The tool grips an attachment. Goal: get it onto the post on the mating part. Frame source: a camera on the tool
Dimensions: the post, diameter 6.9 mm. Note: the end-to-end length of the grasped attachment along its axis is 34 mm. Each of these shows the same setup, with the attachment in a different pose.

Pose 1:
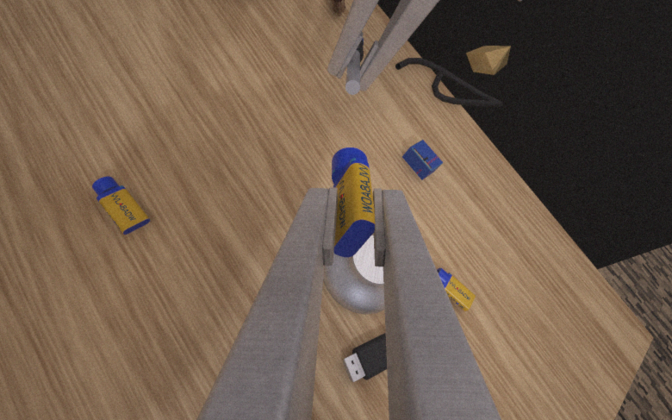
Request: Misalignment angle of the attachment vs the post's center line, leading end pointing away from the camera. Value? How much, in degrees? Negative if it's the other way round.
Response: -5

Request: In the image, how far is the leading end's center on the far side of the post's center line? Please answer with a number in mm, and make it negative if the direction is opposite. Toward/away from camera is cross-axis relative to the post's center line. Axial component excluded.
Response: 1

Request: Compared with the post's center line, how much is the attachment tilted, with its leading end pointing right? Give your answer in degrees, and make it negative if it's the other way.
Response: -4

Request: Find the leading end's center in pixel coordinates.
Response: [349, 161]

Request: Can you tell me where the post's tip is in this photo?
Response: [352, 87]

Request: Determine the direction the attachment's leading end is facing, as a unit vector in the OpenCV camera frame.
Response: [-0.04, -0.70, 0.71]

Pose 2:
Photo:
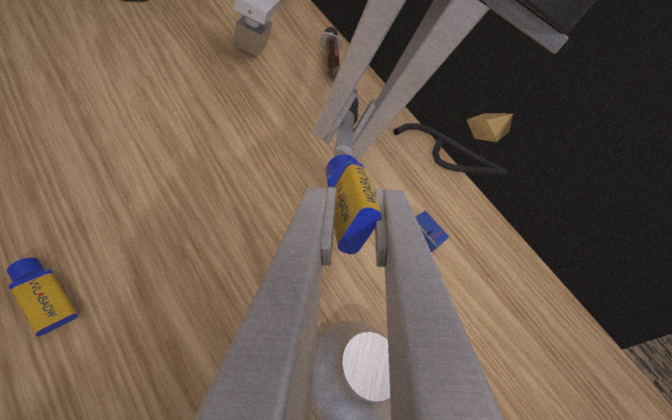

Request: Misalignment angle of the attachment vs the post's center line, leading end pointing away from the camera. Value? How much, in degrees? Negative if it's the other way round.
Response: -4

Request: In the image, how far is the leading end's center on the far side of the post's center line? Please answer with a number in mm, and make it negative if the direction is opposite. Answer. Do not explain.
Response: 1

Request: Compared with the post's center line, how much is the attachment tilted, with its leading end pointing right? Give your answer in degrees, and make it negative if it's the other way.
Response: -10

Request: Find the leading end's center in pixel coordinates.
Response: [343, 170]

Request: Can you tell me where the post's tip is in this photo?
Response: [343, 154]

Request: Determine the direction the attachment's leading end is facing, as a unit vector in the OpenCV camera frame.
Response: [-0.14, -0.57, 0.81]

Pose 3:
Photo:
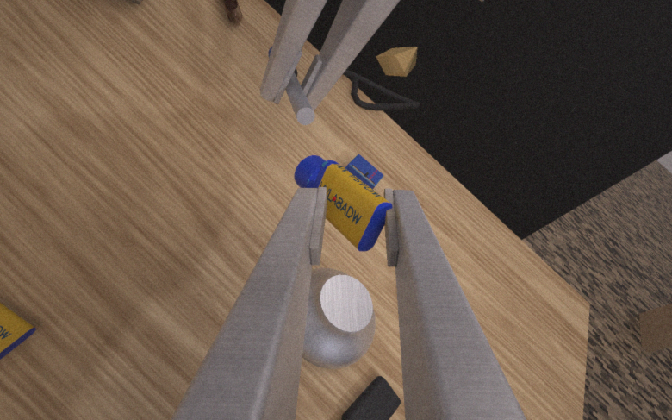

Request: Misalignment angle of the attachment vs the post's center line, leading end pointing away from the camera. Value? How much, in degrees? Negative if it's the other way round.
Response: -6

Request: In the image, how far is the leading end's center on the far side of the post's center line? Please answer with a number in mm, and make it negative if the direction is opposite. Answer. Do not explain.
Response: 6

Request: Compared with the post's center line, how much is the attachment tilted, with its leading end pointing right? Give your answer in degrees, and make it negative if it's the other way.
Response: -19

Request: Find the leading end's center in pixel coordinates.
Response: [309, 171]

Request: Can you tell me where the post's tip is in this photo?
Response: [305, 116]

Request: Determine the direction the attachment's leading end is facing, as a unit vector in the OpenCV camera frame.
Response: [-0.58, -0.51, 0.63]

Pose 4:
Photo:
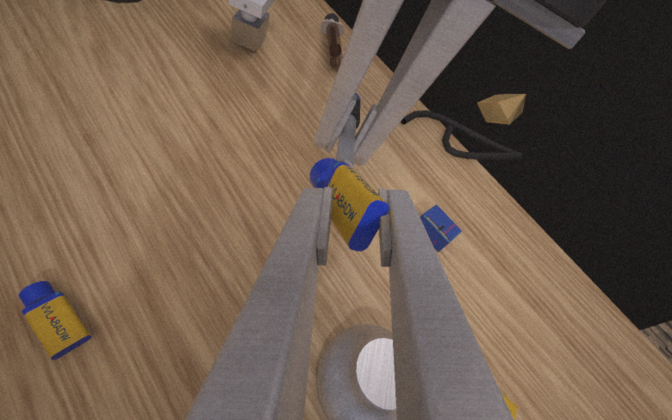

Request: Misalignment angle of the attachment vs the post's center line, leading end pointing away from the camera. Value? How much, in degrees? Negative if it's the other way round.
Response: 5

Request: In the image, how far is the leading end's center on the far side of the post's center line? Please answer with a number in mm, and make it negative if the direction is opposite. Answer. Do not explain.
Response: 1

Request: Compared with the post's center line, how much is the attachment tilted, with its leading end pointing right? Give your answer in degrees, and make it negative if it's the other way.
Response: -23

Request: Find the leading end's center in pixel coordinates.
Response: [326, 174]

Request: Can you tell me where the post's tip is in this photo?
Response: [343, 169]

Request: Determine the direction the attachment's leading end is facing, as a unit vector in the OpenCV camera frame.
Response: [-0.38, -0.49, 0.79]

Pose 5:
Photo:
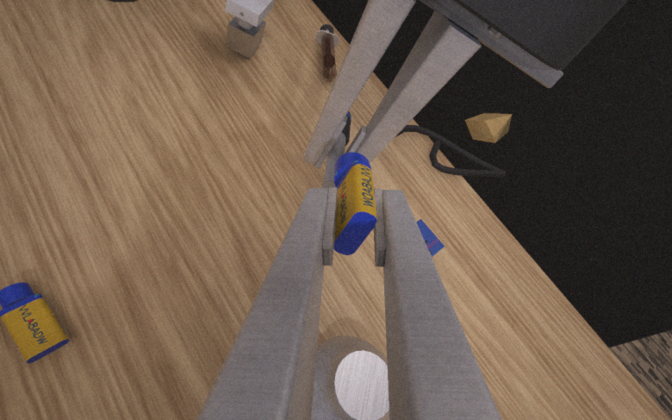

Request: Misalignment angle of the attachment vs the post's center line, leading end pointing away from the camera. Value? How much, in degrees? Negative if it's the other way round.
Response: -5

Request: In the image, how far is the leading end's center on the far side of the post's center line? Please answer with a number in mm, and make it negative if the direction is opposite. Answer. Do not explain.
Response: -10

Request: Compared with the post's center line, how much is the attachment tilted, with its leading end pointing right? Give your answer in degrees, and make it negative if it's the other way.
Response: -2

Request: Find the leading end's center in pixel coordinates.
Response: [352, 167]

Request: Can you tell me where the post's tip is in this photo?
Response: [331, 188]

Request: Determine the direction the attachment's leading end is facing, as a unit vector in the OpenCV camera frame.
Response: [-0.01, -0.61, 0.79]

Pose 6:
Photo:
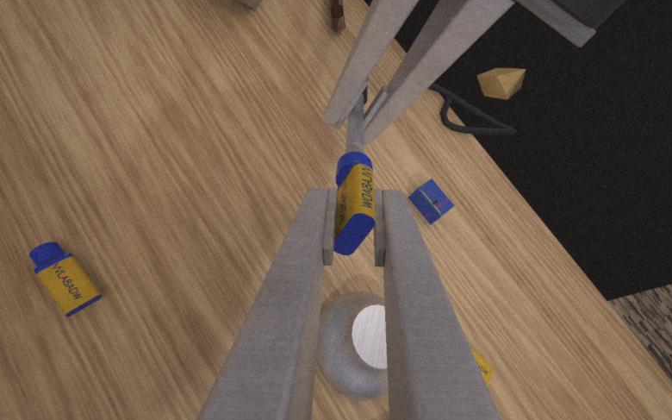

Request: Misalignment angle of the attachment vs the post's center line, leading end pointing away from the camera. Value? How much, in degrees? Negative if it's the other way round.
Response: 0

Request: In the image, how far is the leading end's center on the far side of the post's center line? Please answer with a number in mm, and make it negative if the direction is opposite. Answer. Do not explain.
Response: 0

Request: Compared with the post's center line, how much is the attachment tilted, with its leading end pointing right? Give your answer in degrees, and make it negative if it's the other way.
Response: 0

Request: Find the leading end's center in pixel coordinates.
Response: [354, 166]

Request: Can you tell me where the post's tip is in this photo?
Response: [355, 150]

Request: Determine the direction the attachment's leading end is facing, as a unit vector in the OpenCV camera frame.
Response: [0.02, -0.63, 0.78]

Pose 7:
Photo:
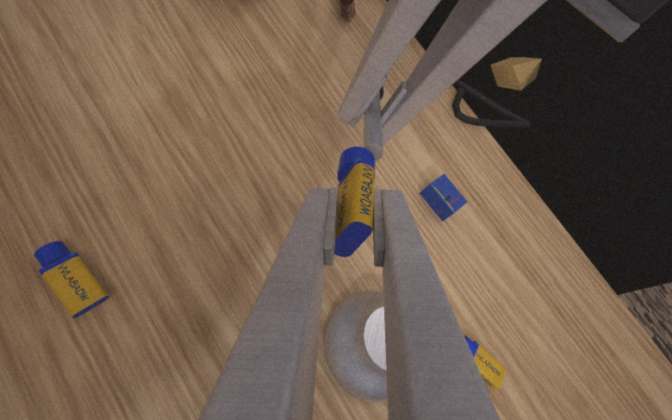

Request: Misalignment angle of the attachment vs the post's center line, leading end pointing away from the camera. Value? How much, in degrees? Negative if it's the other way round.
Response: -5

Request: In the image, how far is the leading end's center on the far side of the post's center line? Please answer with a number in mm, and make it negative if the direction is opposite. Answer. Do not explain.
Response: 1

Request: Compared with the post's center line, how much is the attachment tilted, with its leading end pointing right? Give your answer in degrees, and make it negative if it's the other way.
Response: 2

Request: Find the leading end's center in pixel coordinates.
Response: [357, 160]

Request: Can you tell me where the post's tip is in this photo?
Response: [373, 152]

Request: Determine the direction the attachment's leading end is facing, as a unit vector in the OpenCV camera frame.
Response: [0.07, -0.72, 0.69]

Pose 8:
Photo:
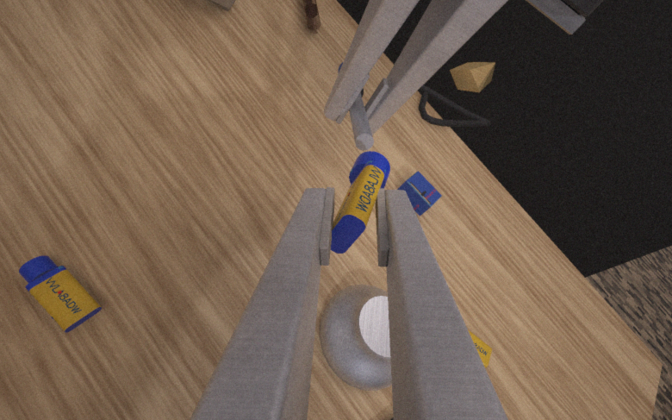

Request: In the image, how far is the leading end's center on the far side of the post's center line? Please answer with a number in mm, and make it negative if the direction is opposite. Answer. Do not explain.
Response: 1

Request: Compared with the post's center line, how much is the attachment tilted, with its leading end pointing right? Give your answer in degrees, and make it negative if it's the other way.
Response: 20

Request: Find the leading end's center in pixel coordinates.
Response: [372, 166]

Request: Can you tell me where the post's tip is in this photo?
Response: [364, 142]

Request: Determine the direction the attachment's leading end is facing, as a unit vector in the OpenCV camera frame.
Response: [0.26, -0.63, 0.73]
